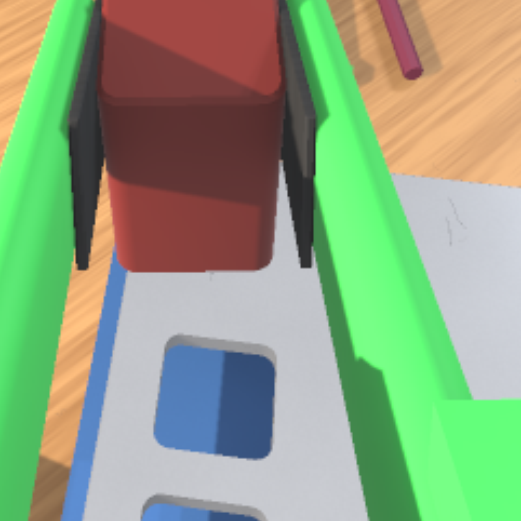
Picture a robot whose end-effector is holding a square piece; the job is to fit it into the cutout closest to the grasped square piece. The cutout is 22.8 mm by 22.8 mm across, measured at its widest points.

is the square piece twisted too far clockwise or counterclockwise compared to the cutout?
counterclockwise
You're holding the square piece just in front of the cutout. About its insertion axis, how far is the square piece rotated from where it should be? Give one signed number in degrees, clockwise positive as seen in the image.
-7°
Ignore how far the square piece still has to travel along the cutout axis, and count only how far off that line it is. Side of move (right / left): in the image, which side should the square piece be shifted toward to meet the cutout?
Right
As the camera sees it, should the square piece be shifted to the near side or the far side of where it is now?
the far side
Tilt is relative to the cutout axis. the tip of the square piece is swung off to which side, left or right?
right
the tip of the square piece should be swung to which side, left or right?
left
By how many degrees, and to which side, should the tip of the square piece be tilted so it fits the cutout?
2° to the left
